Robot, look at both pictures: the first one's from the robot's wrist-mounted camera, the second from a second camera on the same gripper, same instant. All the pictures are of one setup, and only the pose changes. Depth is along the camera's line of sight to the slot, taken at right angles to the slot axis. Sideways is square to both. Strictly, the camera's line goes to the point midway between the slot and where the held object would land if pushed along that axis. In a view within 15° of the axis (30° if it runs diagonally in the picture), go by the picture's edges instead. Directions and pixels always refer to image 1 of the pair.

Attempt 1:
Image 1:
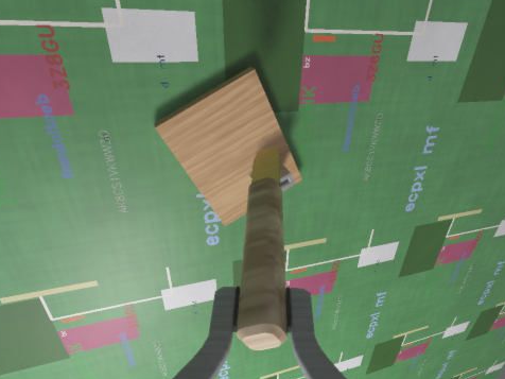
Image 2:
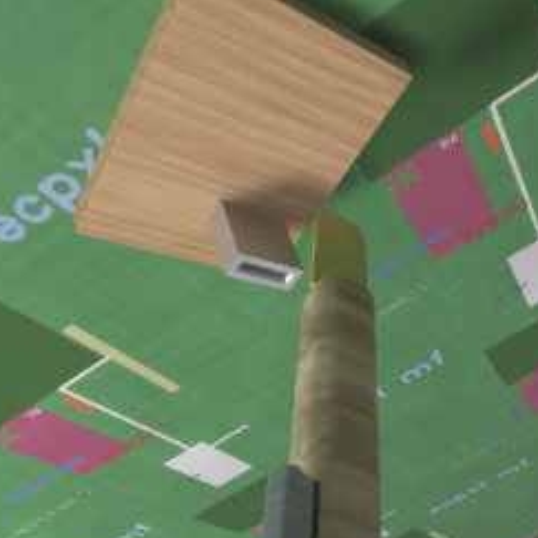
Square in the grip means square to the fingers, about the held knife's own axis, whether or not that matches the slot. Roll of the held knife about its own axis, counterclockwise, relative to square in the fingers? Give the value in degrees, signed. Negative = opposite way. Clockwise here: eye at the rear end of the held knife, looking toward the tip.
25

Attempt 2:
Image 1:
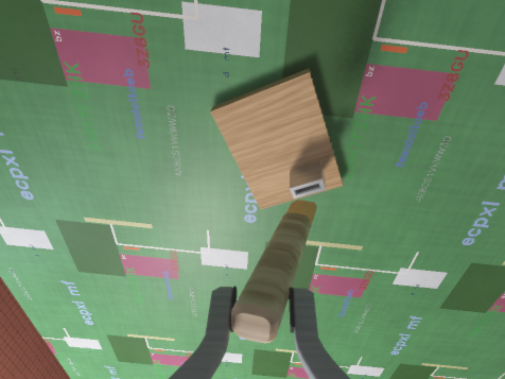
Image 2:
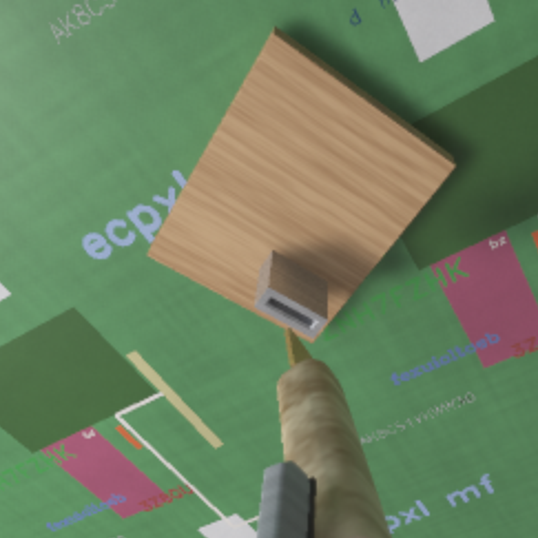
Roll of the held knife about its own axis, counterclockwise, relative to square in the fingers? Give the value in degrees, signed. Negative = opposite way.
-2
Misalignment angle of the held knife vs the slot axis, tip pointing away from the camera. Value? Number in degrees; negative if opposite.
16
